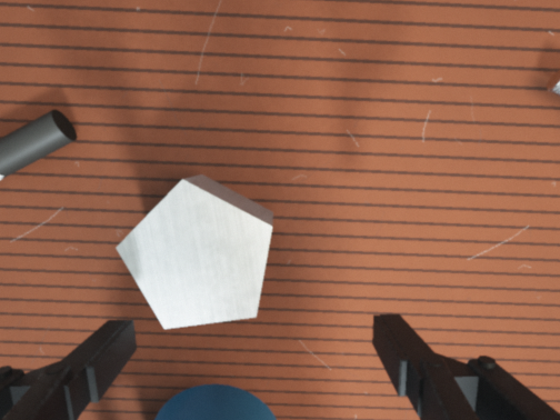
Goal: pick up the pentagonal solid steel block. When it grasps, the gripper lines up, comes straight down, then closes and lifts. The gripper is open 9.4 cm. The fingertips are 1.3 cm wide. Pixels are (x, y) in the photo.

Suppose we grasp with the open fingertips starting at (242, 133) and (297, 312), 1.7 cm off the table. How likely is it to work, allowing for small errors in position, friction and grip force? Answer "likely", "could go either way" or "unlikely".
unlikely
